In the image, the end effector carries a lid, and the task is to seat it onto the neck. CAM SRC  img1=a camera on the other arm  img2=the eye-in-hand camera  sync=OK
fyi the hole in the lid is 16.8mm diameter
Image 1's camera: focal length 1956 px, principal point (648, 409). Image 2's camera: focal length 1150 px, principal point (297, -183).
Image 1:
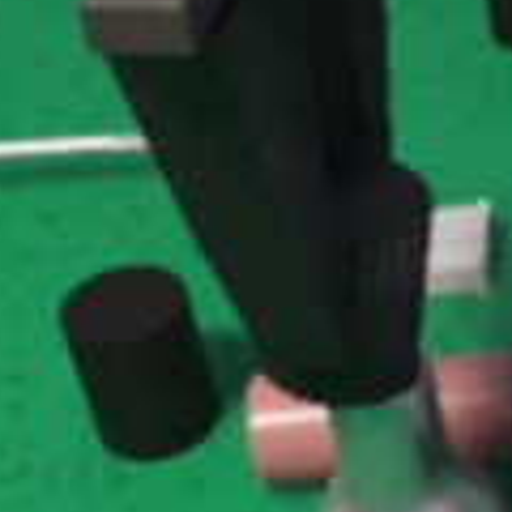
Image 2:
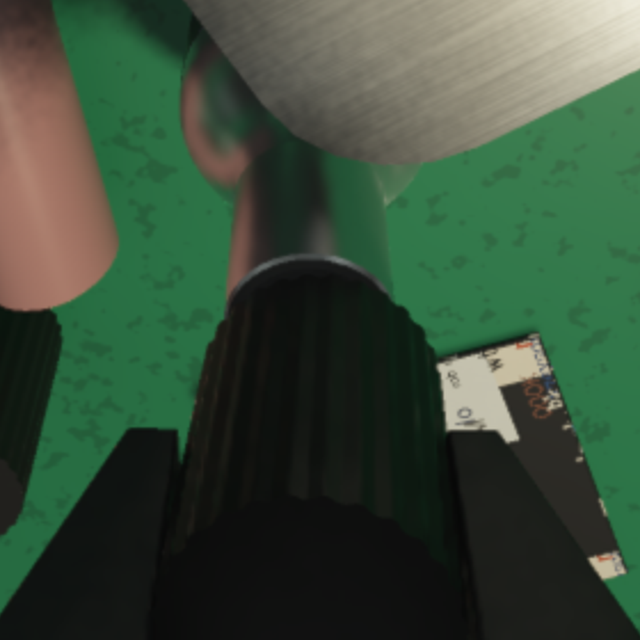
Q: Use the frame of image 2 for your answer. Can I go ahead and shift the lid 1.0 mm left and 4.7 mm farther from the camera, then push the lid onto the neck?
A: Not yet. That move goes the wrong way. Swing the lid's back end 3° right and 13° farther from the camera, pivoting on its leading end. Move the lid 1.0 mm left and 4.7 mm closer to the camera. Then slide it straight on.
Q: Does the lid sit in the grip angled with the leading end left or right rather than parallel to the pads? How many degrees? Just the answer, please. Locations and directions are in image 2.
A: Right, 3°
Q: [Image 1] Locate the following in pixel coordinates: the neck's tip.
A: (375, 367)
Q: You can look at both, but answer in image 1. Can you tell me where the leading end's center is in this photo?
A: (337, 357)
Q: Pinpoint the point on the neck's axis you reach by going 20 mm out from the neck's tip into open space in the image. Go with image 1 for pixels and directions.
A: (350, 252)
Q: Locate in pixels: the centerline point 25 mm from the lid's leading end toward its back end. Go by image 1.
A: (348, 208)
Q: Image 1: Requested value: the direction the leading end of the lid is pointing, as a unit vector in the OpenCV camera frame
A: [-0.16, 0.76, 0.63]
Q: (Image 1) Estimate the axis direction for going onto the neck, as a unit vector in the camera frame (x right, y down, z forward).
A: [0.07, 0.75, 0.66]
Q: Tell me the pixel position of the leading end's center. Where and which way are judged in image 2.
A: (320, 385)
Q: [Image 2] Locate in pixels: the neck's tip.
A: (309, 323)
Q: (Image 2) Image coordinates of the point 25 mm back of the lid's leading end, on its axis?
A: (309, 612)
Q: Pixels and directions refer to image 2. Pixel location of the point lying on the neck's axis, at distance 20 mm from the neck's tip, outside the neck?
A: (310, 527)
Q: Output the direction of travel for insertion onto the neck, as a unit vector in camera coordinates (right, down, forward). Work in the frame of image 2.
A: [0.01, -0.38, 0.93]
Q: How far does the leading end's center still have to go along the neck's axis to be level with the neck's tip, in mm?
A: 2.7 mm
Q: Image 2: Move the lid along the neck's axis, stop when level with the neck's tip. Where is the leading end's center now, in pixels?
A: (320, 361)
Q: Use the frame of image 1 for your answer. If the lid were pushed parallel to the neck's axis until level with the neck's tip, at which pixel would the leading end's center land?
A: (341, 372)
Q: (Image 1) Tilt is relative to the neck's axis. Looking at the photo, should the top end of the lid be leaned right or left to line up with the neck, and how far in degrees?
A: Left, 13°
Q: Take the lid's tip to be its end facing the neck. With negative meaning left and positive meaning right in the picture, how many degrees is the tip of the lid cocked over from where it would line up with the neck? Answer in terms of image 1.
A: -13°
